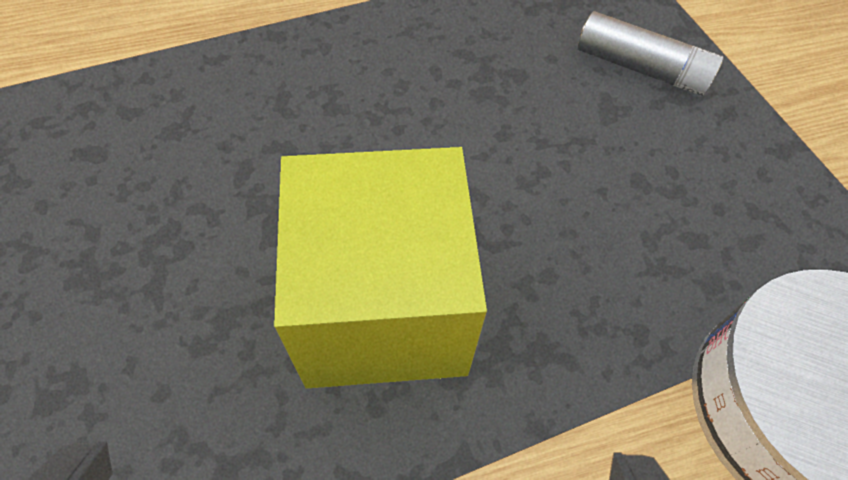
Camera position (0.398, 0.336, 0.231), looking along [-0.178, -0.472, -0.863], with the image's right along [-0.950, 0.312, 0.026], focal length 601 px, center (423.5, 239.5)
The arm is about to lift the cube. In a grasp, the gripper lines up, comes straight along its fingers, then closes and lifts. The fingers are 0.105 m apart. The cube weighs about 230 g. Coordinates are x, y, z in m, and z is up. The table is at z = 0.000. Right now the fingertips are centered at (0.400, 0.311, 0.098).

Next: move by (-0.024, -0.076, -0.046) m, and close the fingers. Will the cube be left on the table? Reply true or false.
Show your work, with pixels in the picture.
Open fingertips: (226, 240) and (532, 248)
Their height above the table: 0.052 m
Way in: clear.
The fingers overlap it by 0.023 m from their tips.
Width at the pads: 0.065 m
Once gripped, the pads press on it about 5° from head-on.
Weight: about 230 g
Center of mass: (380, 273)
The pads can hold that.
Answer: false

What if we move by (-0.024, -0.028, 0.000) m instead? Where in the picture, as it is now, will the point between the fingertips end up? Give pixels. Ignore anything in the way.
(428, 314)

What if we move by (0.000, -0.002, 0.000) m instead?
(358, 450)

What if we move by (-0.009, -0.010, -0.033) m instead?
(393, 437)

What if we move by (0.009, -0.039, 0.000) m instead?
(284, 310)

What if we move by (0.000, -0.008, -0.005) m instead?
(353, 430)
